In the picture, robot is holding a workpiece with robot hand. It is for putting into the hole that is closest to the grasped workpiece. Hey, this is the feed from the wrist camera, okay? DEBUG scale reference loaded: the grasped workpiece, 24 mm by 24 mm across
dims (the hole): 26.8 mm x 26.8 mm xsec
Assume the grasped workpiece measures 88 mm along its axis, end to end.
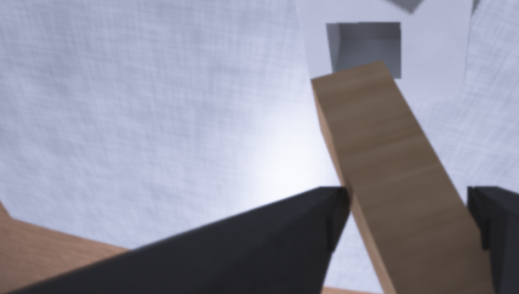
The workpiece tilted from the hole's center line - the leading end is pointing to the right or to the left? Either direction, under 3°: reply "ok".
Left
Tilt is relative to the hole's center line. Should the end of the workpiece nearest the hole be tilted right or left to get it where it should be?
right
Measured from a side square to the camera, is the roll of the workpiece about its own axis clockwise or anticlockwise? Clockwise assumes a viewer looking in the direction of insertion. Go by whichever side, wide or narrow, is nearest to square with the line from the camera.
Clockwise
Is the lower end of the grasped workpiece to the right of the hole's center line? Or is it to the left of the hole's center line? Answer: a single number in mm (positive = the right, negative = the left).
-3.4
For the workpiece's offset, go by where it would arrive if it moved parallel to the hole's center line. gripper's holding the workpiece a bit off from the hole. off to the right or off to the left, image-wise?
to the left
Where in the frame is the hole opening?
[365, 52]
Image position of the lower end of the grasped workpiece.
[349, 96]
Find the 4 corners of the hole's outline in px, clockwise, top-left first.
[325, 23], [400, 21], [401, 79], [333, 79]
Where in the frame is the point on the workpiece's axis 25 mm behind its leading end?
[374, 150]
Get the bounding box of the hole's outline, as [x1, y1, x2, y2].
[325, 21, 401, 79]
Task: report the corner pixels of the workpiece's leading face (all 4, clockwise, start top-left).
[309, 79], [382, 59], [384, 112], [320, 130]
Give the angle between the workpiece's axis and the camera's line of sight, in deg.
45
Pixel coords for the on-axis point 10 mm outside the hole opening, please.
[363, 68]
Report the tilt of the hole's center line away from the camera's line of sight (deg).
37
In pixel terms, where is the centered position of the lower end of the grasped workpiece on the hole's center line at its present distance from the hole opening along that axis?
[360, 96]
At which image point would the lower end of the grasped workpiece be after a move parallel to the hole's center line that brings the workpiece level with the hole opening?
[355, 52]
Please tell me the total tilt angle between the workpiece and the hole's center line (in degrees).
22
